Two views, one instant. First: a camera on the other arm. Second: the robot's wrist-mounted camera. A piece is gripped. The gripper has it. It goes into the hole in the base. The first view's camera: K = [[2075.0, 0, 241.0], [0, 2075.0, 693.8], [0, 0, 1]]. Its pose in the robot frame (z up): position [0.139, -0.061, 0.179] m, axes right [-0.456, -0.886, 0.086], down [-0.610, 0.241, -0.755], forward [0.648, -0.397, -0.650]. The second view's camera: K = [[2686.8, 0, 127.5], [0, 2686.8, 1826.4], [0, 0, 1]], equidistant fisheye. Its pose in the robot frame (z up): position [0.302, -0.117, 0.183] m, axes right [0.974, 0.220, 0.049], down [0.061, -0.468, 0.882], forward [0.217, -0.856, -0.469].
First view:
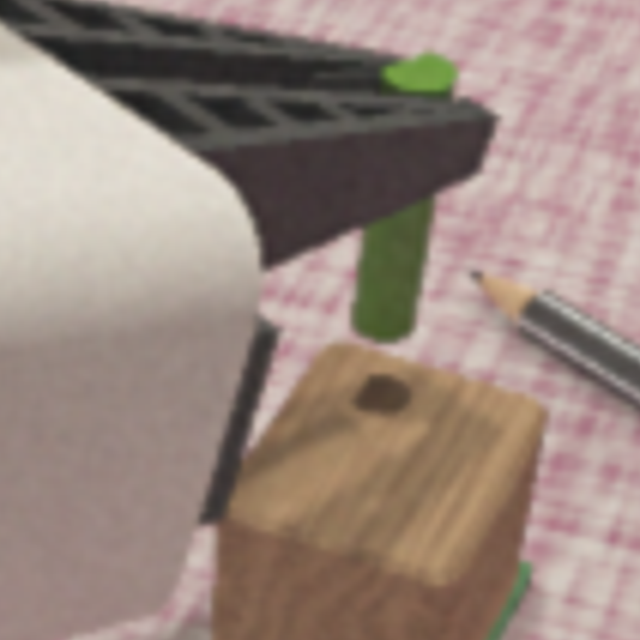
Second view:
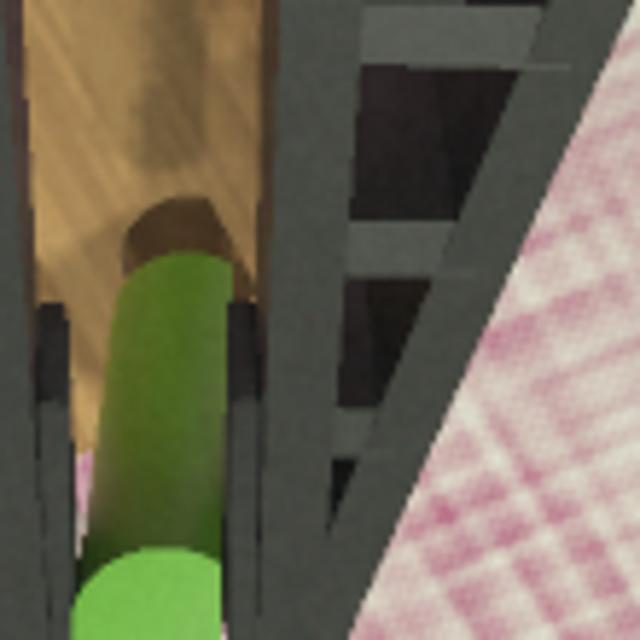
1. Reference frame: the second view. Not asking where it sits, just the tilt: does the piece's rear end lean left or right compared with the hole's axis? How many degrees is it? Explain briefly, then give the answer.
Tip at [189, 320]
30 mm back along its center line: [170, 566]
If it were straight, that would be at [201, 572]
The difference has a component of 30.0 px left
At about 21.05 px/mm, that's 30.0 / 21.05 = 1.4 mm
Its rear end leans asin(1.4 / 30) = 3° that way, so its tip points right
Final answer: 3° left

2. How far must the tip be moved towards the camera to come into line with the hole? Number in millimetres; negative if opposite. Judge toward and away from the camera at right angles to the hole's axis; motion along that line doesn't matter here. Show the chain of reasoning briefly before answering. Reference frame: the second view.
The second view: tip at [189, 320], hole at [194, 258]
The first view: tip at [382, 322], hole at [378, 393]
Let g be the gap along the axis, d the offset away from the second view's camera, and s the offset to the right in the second view
s ≈ -0.5 mm
In the second view it looks 3.6 mm out along the axis: 0.39 g + 0.92 d = 3.6
In the first view it looks 9.0 mm out along the axis: 0.79 g + 0.47 d + 0.4 s = 9.0
Solving: g = 12.5 mm, d = -1.4 mm
Final answer: -1.4

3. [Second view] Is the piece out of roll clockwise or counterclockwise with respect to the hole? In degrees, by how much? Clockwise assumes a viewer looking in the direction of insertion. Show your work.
Across its tip, its midline runs from [128, 319] to [249, 320]
Matched to the hole, that would run from [135, 342] to [243, 297]
So it's rolled about 26° clockwise
Final answer: 26° clockwise

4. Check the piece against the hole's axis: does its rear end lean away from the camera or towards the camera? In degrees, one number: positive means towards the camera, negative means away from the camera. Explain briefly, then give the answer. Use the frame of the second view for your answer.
If it were straight, the piece would be seen about 25° from end-on
It's seen about 24° from end-on
Its rear end leans 25 - 24 = 1° towards the camera, so its tip points away from the camera
Final answer: 1
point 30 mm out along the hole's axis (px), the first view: [401, 196]
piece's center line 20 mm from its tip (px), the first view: [402, 189]
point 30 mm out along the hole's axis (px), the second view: [206, 479]
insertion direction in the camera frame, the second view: [0.00, -0.83, 0.55]
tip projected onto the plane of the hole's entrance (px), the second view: [185, 239]
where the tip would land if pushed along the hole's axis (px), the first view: [373, 399]

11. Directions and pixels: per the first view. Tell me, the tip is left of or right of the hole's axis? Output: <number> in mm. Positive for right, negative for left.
-0.5
